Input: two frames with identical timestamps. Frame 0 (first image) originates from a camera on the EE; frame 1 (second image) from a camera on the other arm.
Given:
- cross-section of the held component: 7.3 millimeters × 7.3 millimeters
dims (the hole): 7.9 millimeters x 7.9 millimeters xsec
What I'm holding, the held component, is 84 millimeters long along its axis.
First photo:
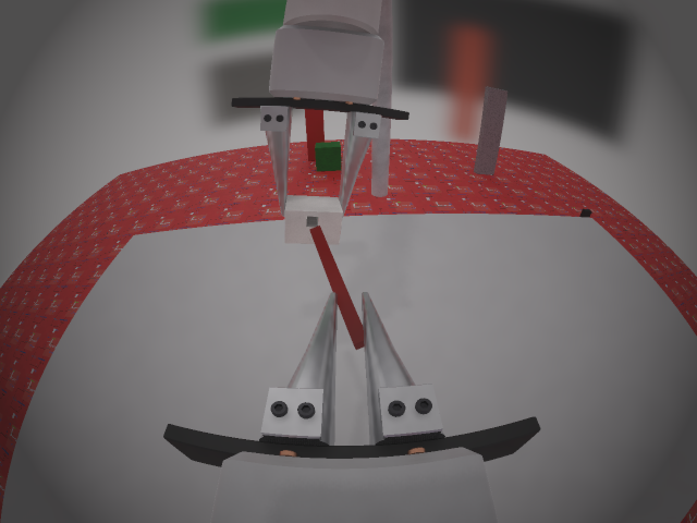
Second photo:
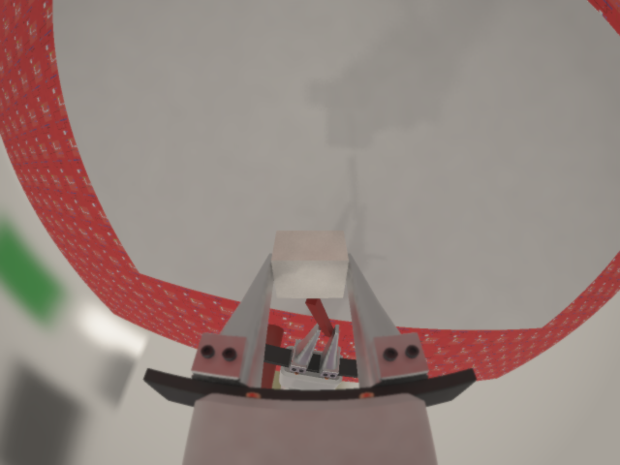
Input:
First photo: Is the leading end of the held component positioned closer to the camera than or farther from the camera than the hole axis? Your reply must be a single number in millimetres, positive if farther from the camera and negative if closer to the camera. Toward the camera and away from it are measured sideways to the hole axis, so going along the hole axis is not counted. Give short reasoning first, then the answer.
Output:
The first photo: tip at (316, 231), hole at (312, 221)
The second photo: tip at (311, 299), hole at (308, 288)
Let g be the gap along the axis, d the offset away from the first photo's camera, and s the offset to the right in the first photo
s ≈ 2.0 mm
In the first photo it looks 6.3 mm out along the axis: 0.41 g + 0.91 d - 0.01 s = 6.3
In the second photo it looks 7.5 mm out along the axis: 0.64 g - 0.76 d + 0.12 s = 7.5
Solving: g = 12.8 mm, d = 1.2 mm
Answer: 1.2
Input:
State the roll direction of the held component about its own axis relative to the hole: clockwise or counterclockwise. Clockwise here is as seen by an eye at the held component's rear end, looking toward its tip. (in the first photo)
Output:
Counterclockwise
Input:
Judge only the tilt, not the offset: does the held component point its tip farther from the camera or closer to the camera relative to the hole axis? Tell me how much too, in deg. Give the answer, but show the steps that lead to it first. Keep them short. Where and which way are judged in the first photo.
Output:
Tip at (316, 231)
50 mm back along its center line: (339, 289)
If it were straight, that would be at (321, 275)
The difference has a component of 18.5 px farther from the camera
At about 1.54 px/mm, that's 18.5 / 1.54 = 12.0 mm
Its rear end leans asin(12.0 / 50) = 14° that way, so its tip points closer to the camera
Answer: Closer, 14°
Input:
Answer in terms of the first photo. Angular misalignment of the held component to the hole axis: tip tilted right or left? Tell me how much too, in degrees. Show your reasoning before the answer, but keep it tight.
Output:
Tip at (316, 231)
50 mm back along its center line: (339, 289)
If it were straight, that would be at (321, 275)
The difference has a component of 17.4 px right
At about 1.93 px/mm, that's 17.4 / 1.93 = 9.0 mm
Its rear end leans asin(9.0 / 50) = 10° that way, so its tip points left
Answer: Left, 10°
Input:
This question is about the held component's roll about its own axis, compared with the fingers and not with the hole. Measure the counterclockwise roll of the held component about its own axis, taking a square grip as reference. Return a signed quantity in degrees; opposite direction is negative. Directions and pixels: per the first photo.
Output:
10
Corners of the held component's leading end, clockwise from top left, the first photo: (309, 229), (319, 225), (322, 233), (312, 237)
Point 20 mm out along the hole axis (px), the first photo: (313, 234)
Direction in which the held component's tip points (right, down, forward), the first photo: [-0.33, -0.69, 0.64]
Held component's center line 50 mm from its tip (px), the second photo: (324, 322)
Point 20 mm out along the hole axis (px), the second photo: (308, 306)
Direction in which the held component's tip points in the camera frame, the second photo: [-0.21, -0.63, -0.75]
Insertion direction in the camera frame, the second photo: [0.00, -0.80, -0.61]
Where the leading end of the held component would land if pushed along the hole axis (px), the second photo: (312, 287)
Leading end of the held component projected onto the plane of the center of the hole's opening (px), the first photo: (315, 223)
